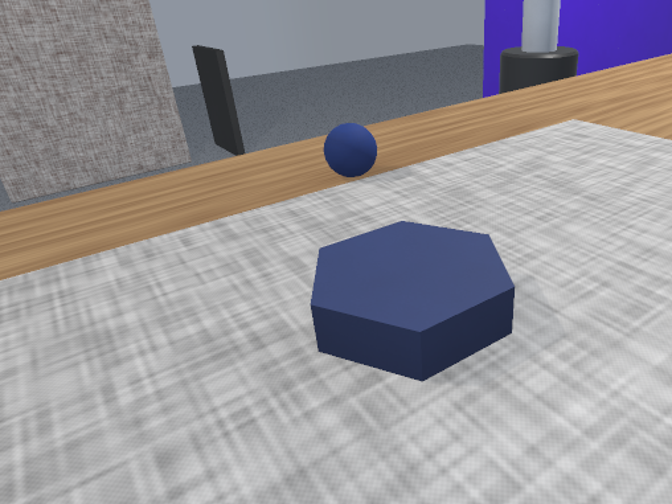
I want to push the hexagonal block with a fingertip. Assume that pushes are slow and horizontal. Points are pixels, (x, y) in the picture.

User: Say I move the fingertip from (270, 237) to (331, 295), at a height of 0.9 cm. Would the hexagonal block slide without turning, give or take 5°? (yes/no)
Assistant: no
